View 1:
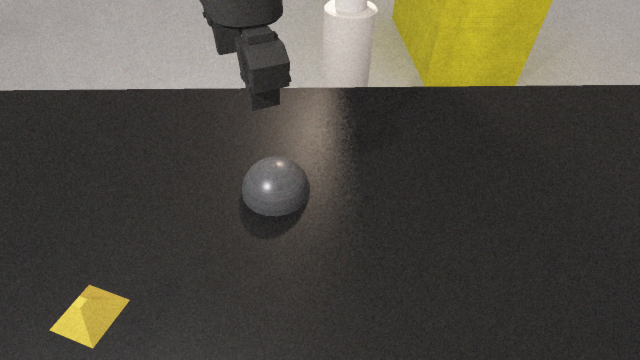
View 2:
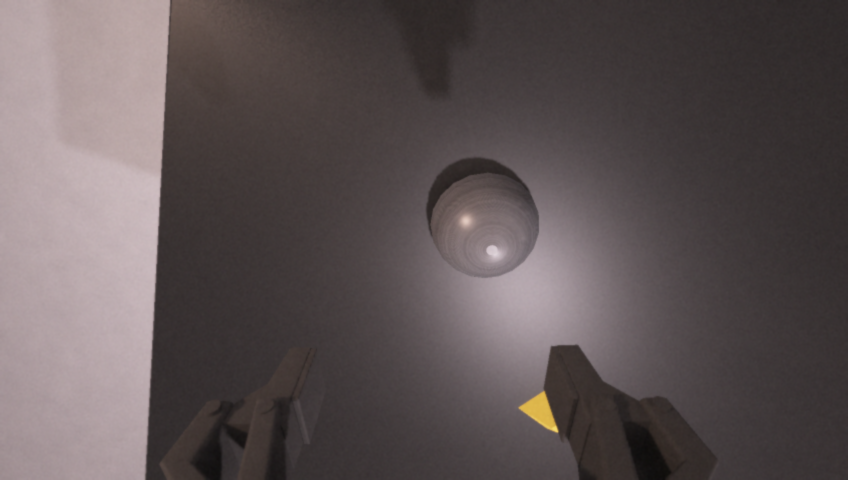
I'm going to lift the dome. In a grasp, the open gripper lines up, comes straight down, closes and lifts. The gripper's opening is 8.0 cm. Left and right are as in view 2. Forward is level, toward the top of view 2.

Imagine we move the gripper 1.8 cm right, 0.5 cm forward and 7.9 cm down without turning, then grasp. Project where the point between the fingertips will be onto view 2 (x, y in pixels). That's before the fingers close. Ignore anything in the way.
(465, 250)

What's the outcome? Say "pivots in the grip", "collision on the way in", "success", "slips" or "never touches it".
slips

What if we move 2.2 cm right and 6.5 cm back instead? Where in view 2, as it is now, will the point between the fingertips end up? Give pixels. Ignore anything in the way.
(483, 477)

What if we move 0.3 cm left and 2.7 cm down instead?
(425, 319)

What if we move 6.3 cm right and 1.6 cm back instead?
(601, 401)
